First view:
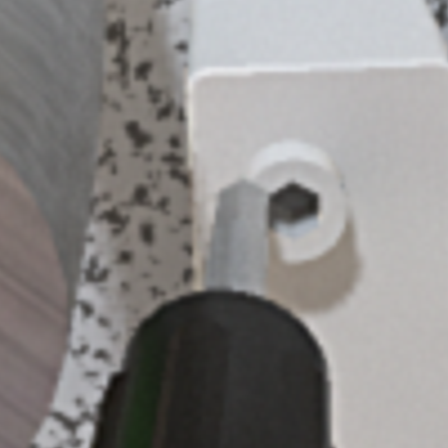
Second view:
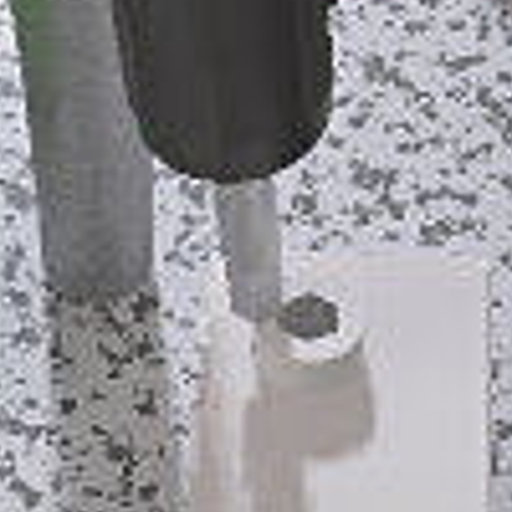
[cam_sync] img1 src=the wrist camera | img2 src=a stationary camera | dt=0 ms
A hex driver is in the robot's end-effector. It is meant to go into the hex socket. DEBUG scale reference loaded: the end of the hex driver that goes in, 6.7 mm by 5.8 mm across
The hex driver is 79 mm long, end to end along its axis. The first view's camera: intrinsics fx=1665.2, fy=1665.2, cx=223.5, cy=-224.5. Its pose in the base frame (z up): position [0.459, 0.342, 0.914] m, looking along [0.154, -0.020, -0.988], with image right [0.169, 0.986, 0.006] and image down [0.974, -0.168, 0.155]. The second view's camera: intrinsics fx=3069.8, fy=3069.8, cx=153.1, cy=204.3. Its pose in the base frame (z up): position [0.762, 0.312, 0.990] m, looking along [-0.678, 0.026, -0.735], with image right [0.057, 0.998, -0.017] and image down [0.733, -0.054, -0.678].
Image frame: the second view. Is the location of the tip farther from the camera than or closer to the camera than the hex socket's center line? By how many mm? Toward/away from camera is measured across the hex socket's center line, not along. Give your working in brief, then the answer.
The second view: tip at (258, 302), hex socket at (309, 317)
The first view: tip at (244, 202), hex socket at (293, 210)
Let g be the gap along the axis, d the offset away from the second view's camera, and s the offset to the right in the second view
s ≈ -5.7 mm
In the second view it looks 1.5 mm out along the axis: 0.65 g + 0.76 d + 0.01 s = 1.5
In the first view it looks -1.5 mm out along the axis: 0.4 g - 0.91 d + 0.04 s = -1.5
Solving: g = 0.5 mm, d = 1.6 mm
Final answer: Farther, 1.6 mm

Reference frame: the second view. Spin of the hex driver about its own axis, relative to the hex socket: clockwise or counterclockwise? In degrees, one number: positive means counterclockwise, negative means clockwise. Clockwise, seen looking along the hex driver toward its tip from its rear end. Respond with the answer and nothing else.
0

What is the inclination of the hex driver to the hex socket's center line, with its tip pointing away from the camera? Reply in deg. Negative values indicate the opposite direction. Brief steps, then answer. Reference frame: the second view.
Tip at (258, 302)
30 mm back along its center line: (237, 135)
If it were straight, that would be at (260, 115)
The difference has a component of 19.0 px closer to the camera
At about 6.86 px/mm, that's 19.0 / 6.86 = 2.8 mm
Its rear end leans asin(2.8 / 30) = 5° that way, so its tip points farther from the camera
Final answer: 5

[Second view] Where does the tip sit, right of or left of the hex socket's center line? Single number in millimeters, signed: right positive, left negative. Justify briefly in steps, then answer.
Tip at (258, 302), hex socket at (309, 317)
Gap along the axis ≈ 0.5 mm
Pushed straight in, it lands at (258, 305)
Its miss has a component of 51.0 px left
Scale that way ≈ 8.93 px/mm
Offset = 51.0 / 8.93 = 5.7 mm
Final answer: -5.7
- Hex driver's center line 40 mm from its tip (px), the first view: (221, 415)
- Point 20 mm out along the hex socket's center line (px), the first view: (302, 289)
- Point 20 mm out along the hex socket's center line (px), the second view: (312, 195)
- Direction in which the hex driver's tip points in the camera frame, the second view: [0.10, 0.61, 0.79]
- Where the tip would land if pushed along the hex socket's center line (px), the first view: (244, 201)

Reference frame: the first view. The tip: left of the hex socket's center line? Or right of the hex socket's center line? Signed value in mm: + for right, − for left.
-5.7

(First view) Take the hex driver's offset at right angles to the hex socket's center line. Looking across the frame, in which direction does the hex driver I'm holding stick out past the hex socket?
To the left.

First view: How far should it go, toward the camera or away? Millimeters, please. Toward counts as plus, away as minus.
-1.7 mm

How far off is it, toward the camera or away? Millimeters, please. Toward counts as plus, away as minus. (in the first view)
+1.7 mm
